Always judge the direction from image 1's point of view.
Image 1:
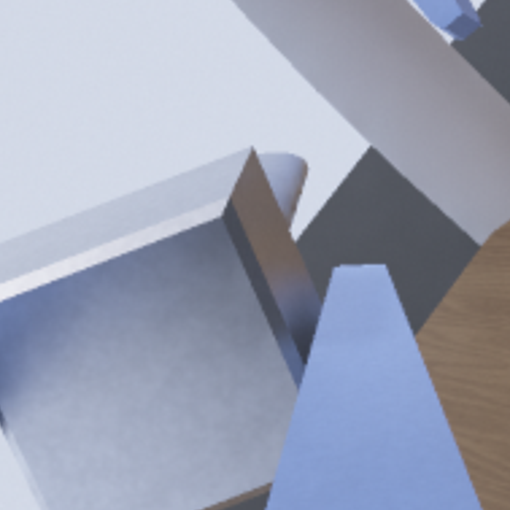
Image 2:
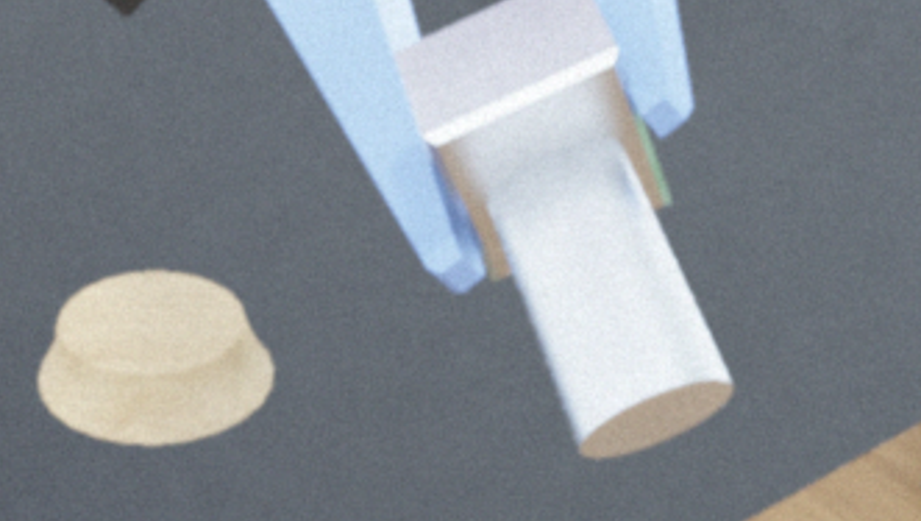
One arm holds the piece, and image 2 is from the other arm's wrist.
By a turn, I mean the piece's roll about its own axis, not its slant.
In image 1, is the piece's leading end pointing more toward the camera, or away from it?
away
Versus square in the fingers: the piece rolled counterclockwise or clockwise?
counterclockwise
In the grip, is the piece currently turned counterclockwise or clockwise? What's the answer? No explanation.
counterclockwise
